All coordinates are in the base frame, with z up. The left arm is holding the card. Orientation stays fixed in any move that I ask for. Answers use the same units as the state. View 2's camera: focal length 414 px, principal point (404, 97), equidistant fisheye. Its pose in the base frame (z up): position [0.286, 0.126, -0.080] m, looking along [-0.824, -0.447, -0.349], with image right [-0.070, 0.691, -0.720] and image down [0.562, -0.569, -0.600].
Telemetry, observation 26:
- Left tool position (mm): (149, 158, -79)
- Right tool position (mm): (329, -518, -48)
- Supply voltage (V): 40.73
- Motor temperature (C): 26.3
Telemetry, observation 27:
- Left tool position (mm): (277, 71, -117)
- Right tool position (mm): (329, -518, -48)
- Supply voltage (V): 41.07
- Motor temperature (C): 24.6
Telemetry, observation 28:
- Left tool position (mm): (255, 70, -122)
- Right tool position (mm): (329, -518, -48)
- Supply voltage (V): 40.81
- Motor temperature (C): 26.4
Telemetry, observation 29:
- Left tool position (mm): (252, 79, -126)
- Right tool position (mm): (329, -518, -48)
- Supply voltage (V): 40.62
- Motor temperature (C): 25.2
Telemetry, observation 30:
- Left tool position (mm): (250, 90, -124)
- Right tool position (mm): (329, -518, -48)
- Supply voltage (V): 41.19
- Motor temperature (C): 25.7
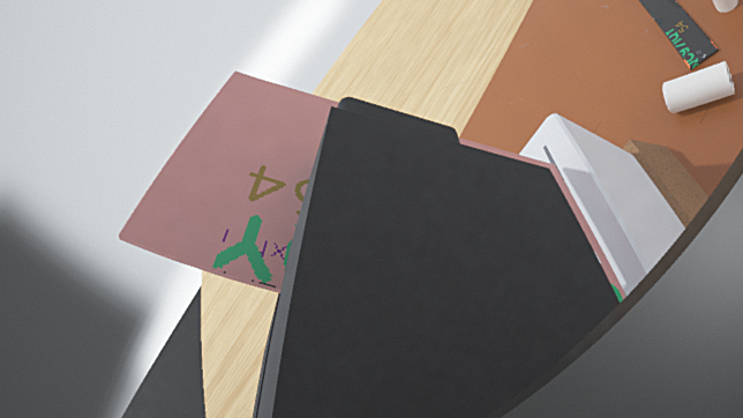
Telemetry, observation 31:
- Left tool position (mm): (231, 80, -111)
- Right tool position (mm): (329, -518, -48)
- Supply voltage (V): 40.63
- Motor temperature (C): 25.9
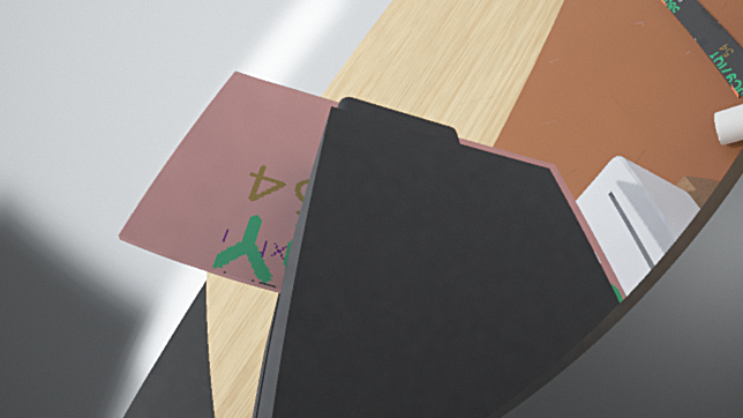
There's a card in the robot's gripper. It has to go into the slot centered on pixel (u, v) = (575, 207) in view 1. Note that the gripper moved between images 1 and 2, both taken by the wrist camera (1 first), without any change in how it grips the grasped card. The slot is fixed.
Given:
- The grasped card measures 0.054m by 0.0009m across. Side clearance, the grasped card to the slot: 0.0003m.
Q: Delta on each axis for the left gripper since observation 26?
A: (82, -78, -32)
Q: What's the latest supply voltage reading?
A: 40.63 V
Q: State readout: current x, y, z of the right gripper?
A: (329, -518, -48)
